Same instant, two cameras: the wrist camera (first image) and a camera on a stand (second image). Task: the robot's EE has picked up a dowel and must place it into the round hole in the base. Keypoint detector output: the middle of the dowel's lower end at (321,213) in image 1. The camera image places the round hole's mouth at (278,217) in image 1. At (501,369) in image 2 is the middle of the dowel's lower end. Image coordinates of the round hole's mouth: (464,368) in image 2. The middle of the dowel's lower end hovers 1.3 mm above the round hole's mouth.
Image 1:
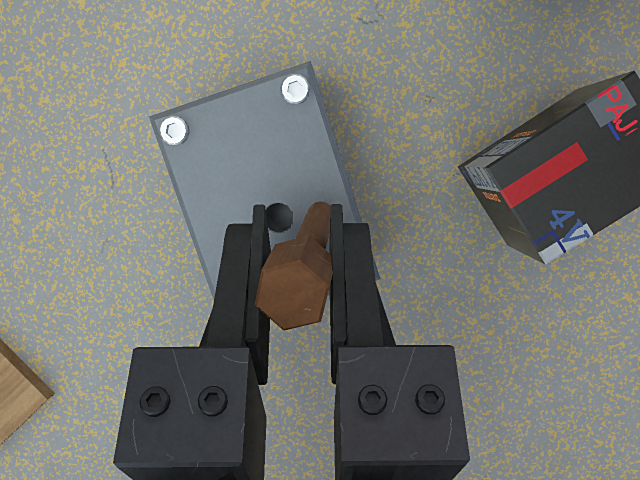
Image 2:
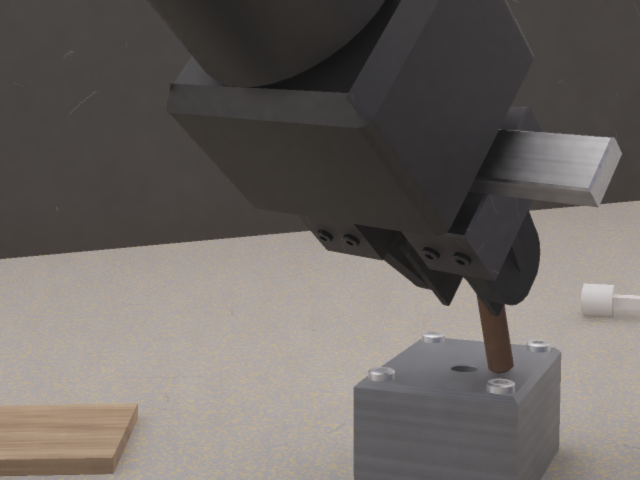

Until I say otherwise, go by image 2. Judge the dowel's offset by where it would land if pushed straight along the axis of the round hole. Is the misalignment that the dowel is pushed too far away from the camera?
No
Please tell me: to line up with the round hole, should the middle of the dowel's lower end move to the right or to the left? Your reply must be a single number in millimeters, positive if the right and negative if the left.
-9
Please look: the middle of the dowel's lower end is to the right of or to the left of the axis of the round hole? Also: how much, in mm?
right, 9 mm
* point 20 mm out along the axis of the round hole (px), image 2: (465,293)
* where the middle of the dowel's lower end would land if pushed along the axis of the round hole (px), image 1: (321,213)
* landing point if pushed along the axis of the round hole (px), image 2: (501,374)
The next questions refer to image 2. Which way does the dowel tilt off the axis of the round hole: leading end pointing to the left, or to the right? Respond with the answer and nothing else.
right
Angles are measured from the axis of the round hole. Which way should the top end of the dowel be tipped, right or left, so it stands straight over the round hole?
It should be tipped right.
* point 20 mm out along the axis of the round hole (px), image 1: (267,226)
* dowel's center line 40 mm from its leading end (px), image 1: (298,277)
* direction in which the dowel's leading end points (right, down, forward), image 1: [0.10, -0.32, 0.94]
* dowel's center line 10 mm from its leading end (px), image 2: (495,333)
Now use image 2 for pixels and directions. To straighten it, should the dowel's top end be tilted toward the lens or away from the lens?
Away from the lens, 8 degrees.
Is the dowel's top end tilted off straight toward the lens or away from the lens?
Toward the lens, 8 degrees.
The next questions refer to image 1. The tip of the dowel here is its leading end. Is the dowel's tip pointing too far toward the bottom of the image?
No
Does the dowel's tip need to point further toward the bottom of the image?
Yes
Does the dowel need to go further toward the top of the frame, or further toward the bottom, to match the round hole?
Further toward the bottom
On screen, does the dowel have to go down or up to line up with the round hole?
Down
